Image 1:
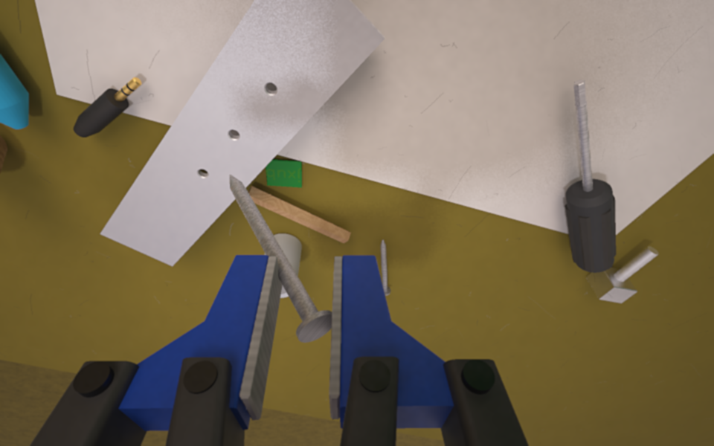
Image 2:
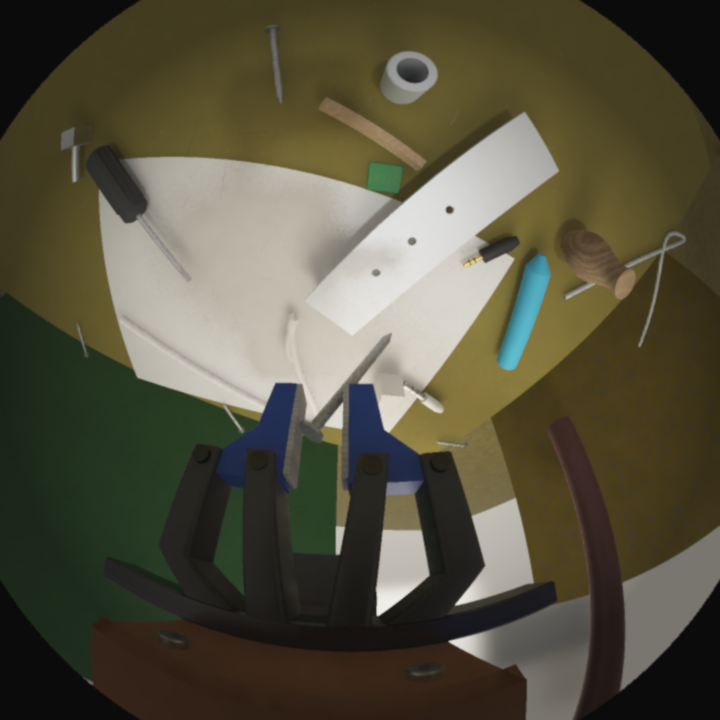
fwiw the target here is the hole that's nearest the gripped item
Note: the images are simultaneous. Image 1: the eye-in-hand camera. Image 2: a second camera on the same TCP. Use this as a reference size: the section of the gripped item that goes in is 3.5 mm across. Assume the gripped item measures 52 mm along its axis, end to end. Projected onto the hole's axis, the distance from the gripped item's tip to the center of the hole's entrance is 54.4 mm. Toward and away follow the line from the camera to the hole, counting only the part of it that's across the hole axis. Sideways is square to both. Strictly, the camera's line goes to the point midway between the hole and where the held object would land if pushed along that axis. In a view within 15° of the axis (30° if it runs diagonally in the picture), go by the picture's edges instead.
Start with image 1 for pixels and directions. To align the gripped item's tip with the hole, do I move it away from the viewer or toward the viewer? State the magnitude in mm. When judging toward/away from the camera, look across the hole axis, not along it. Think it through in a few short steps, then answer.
Image 1: leading end at (230, 175), hole at (270, 89)
Image 2: leading end at (391, 332), hole at (376, 272)
Let g be the gap along the axis, d the offset away from image 1's camera, and s the offset to the right in image 1
s ≈ -2.0 mm
In image 1 it looks 24.8 mm out along the axis: 0.44 g + 0.9 d + 0.01 s = 24.8
In image 2 it looks 23.4 mm out along the axis: 0.42 g - 0.7 d - 0.57 s = 23.4
Solving: g = 54.5 mm, d = 0.9 mm
So: 0.9 mm toward
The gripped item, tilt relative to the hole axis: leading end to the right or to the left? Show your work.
Leading end at (230, 175)
50 mm back along its center line: (313, 322)
If it were straight, that would be at (158, 353)
The difference has a component of 132.8 px to the right
At about 5.76 px/mm, that's 132.8 / 5.76 = 23.1 mm
Its back end leans asin(23.1 / 50) = 28° that way, so its leading end points to the left
So: left
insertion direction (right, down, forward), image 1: [-0.01, -0.69, 0.72]
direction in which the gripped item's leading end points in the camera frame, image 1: [-0.52, -0.62, 0.59]
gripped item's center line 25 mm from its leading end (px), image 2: (359, 372)
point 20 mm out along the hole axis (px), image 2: (379, 289)
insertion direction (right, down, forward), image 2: [-0.02, -0.69, 0.72]
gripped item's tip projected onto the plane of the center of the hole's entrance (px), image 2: (380, 273)
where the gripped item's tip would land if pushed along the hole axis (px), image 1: (264, 89)
